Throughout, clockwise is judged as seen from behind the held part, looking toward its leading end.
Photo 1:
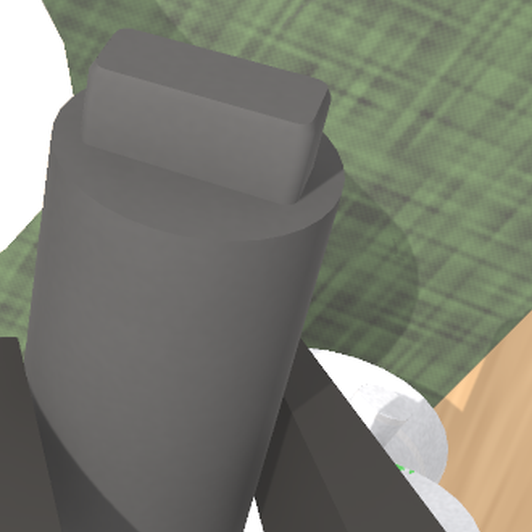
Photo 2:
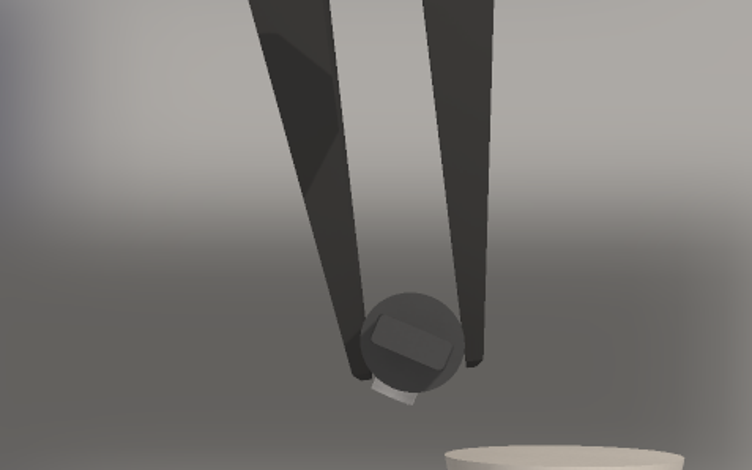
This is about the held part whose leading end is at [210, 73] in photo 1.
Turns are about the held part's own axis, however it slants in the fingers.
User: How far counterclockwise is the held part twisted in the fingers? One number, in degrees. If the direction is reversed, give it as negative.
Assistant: 30

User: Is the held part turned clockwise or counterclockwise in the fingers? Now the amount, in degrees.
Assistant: 30° counterclockwise
